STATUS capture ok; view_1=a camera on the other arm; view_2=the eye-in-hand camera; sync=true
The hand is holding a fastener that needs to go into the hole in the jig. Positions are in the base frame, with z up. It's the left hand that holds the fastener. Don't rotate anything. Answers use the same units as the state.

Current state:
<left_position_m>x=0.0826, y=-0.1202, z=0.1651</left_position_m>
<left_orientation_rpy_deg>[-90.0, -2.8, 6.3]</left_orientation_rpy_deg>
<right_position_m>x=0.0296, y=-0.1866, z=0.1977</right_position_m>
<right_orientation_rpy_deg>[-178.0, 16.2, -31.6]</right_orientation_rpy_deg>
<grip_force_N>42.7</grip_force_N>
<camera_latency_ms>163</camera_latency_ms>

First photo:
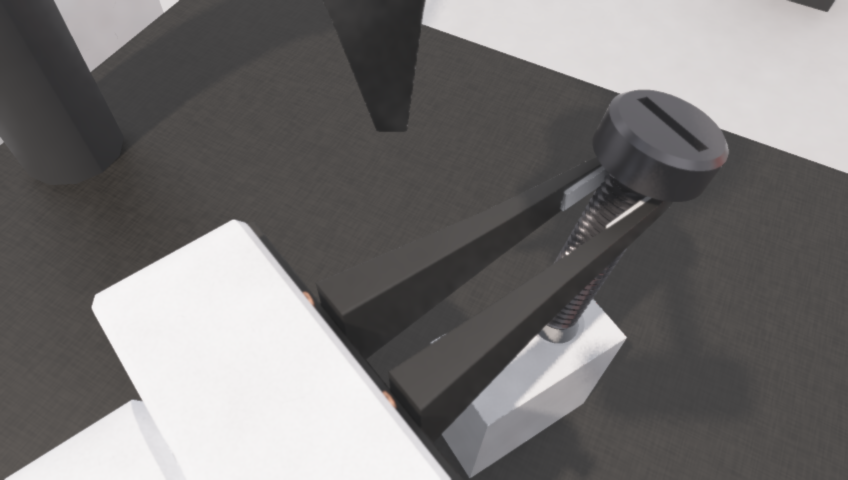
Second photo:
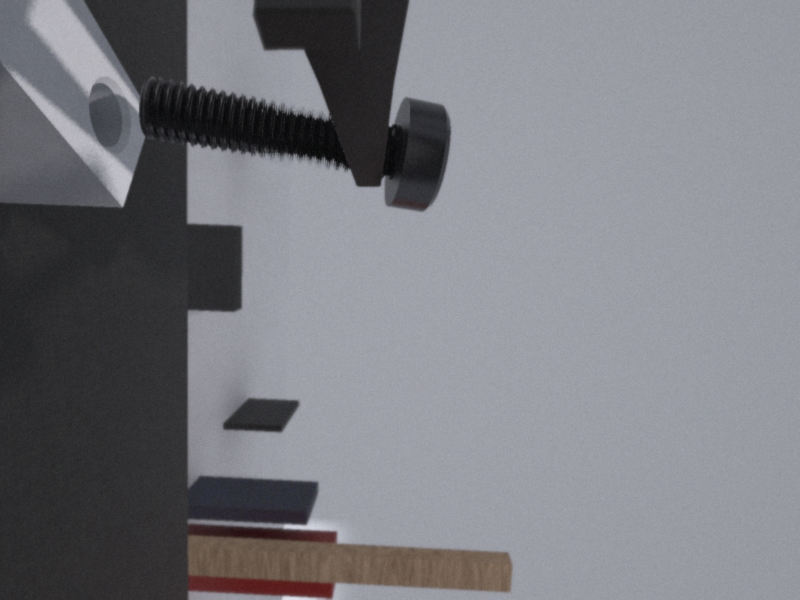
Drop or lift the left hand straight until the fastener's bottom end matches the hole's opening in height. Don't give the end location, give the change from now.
x=0.0000, y=0.0000, z=-0.0147

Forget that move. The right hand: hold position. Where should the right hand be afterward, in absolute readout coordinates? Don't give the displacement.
x=0.0296, y=-0.1866, z=0.1977
